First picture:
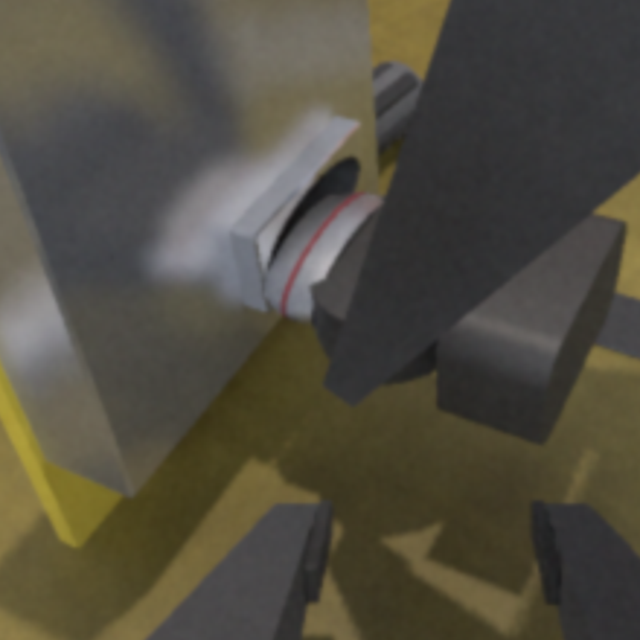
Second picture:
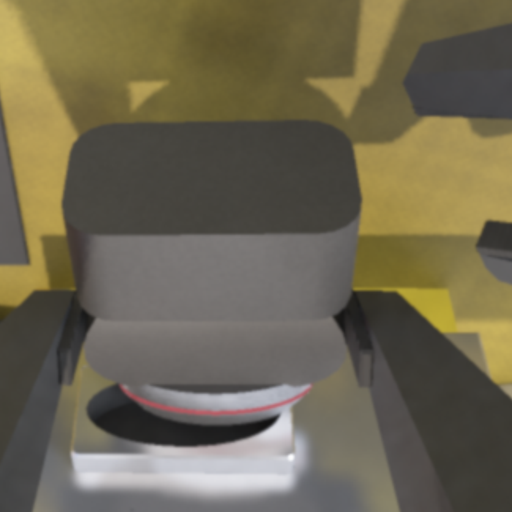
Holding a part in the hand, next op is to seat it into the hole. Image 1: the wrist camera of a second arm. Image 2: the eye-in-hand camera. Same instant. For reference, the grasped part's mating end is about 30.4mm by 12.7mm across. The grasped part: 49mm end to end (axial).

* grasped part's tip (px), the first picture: [304, 245]
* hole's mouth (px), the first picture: [316, 215]
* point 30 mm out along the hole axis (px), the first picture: [481, 264]
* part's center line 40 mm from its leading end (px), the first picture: [531, 314]
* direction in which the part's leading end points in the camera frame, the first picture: [-0.90, -0.30, 0.33]
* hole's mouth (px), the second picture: [183, 409]
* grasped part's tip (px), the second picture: [216, 395]
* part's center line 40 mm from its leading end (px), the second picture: [211, 221]
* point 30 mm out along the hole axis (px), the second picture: [177, 287]
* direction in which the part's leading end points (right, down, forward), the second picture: [0.05, 0.74, 0.67]
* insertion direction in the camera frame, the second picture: [0.03, 0.74, 0.67]
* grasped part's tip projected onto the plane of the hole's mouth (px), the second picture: [216, 396]
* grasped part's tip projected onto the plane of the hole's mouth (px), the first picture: [302, 244]

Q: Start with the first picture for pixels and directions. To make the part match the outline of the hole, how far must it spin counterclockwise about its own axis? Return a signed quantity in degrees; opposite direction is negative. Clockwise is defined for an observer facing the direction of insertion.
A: 0

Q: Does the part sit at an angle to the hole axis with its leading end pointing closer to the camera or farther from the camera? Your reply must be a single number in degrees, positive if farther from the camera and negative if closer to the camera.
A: -1

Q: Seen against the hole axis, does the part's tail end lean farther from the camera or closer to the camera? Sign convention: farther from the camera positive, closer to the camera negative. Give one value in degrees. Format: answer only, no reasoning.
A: 1

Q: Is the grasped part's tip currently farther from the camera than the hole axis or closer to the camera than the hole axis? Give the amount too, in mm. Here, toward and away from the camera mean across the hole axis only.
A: closer, 2.1 mm

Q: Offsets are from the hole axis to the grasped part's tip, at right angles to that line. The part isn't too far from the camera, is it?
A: No, it isn't.
